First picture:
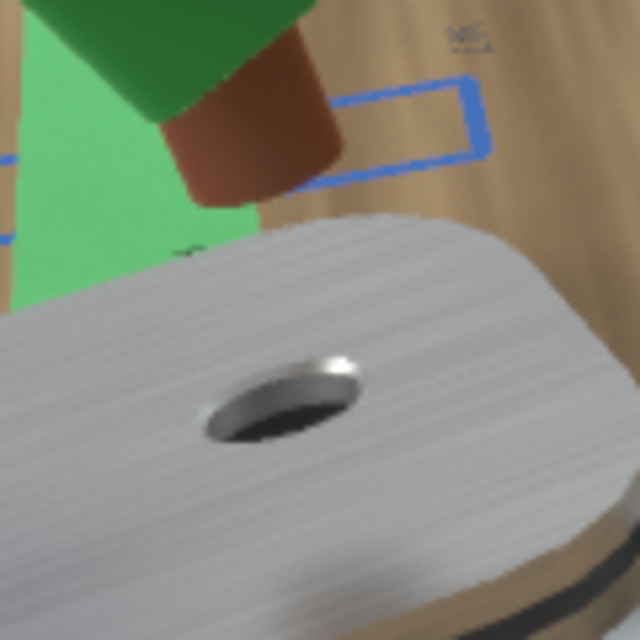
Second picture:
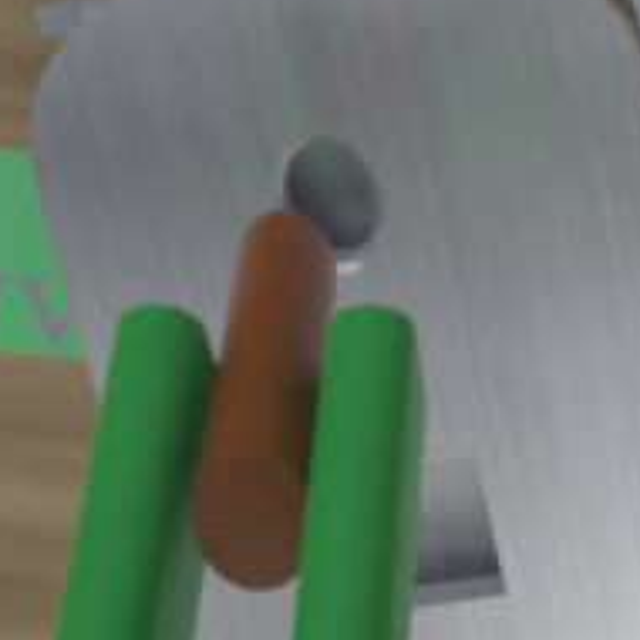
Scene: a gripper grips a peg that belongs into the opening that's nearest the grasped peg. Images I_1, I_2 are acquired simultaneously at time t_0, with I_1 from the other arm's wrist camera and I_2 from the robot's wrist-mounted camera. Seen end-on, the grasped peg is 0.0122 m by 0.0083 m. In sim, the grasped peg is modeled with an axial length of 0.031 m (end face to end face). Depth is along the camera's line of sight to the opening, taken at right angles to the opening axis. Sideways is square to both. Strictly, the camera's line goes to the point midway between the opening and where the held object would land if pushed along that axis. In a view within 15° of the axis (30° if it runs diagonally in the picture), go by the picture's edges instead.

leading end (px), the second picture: (286, 272)
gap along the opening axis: 20.2 mm
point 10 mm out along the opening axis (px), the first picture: (258, 293)
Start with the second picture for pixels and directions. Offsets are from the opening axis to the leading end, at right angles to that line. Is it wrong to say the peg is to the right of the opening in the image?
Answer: Yes
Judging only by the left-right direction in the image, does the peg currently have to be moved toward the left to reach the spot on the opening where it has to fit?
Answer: No
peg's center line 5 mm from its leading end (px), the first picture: (245, 116)
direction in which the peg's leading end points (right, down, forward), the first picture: [0.17, 0.77, 0.61]
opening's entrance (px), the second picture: (329, 205)
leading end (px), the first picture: (267, 168)
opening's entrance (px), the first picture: (282, 400)
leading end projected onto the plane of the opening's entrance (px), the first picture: (315, 388)
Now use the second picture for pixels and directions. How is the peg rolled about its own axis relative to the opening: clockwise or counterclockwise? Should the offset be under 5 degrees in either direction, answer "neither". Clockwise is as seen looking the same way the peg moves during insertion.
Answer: clockwise
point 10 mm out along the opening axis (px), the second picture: (313, 250)
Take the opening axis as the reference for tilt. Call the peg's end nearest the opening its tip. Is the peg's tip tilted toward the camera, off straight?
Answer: Yes.
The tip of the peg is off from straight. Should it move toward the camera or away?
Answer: away
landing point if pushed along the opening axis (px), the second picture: (322, 178)
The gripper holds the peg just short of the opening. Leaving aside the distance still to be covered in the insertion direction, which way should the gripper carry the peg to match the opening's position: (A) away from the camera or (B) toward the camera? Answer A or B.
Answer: A
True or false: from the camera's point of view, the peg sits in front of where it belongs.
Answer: True
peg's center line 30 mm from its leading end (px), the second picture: (255, 517)
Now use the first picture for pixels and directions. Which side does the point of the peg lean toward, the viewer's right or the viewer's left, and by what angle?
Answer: The viewer's right, 9°
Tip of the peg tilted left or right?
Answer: Right
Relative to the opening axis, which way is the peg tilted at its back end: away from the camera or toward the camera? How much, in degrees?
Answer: toward, 5 degrees
